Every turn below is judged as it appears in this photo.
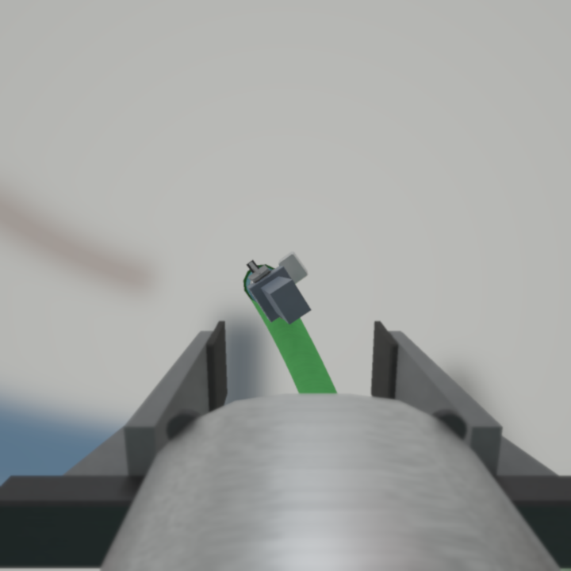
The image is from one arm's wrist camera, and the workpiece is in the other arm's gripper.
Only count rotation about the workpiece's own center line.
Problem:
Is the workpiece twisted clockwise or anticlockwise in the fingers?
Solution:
clockwise
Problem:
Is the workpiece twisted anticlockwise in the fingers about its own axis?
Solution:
no
